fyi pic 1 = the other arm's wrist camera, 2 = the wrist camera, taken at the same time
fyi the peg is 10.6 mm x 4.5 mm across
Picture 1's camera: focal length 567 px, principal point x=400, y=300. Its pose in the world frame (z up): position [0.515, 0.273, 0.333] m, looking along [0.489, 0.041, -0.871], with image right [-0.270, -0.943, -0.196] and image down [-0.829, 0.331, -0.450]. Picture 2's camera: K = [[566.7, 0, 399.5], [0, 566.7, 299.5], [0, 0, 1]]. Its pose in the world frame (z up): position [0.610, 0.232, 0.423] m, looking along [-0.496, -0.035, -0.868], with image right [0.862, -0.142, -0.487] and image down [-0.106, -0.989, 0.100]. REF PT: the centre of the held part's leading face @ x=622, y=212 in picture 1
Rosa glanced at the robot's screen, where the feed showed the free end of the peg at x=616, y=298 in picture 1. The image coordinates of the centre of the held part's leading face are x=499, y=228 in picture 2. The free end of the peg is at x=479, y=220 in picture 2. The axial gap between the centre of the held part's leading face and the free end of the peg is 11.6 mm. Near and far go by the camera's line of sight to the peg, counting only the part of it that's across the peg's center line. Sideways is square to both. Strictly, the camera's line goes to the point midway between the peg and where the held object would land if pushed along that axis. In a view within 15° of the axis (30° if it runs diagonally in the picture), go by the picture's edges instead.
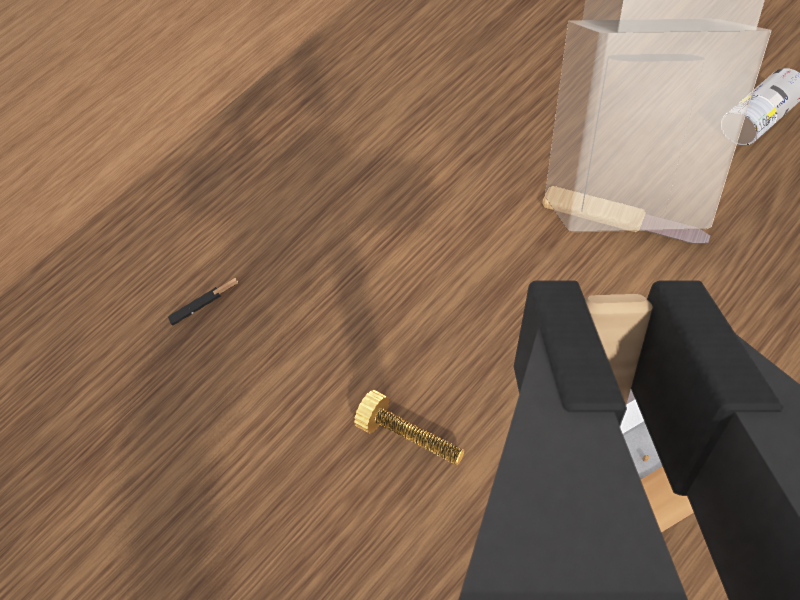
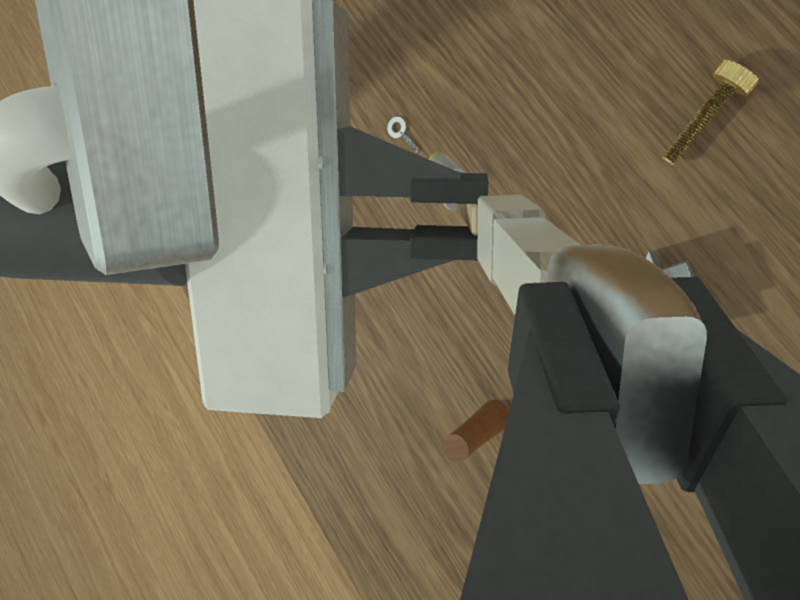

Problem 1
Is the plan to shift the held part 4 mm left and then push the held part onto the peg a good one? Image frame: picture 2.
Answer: Yes. It's already straight, so go ahead.
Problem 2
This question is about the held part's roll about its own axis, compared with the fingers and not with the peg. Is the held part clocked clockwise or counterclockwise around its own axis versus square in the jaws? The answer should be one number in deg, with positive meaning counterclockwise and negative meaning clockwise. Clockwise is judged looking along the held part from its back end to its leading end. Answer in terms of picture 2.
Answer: 0
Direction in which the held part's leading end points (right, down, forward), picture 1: [0.01, 0.85, 0.52]
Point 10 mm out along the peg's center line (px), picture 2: x=484, y=227
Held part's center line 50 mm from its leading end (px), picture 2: x=544, y=278
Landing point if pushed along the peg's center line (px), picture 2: x=493, y=220
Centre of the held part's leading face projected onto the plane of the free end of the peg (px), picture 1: x=607, y=283
